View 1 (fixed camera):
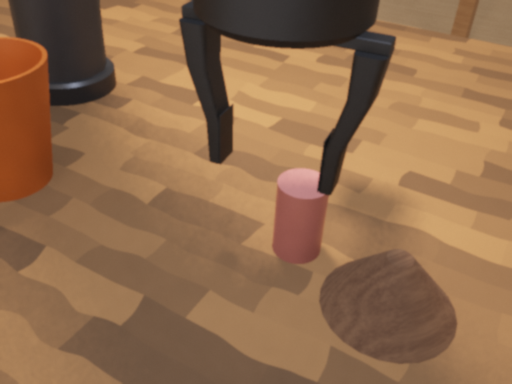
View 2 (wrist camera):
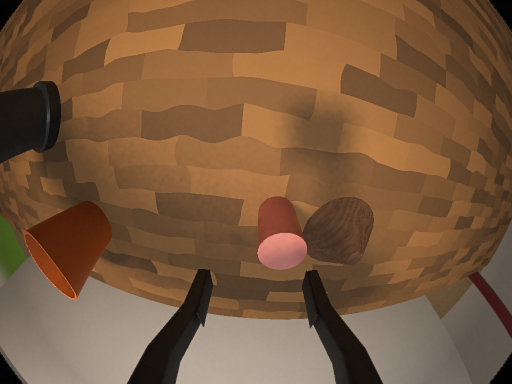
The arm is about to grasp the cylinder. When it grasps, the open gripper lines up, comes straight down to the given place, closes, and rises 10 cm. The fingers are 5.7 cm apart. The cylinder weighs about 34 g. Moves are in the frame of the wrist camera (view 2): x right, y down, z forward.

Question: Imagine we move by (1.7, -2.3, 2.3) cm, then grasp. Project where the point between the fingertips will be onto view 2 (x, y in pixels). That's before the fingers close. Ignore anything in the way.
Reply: (281, 234)

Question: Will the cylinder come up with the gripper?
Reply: Yes

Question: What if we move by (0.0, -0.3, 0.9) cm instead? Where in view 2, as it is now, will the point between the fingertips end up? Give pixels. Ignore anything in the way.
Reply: (257, 270)

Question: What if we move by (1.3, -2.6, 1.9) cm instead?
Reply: (276, 232)

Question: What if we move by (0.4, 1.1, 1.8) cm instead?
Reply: (263, 282)

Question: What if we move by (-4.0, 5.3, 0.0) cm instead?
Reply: (202, 337)

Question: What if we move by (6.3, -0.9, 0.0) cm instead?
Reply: (354, 260)

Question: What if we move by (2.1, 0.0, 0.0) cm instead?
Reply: (292, 279)

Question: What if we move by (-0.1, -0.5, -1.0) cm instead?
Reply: (256, 281)

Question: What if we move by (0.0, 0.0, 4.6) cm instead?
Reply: (257, 255)
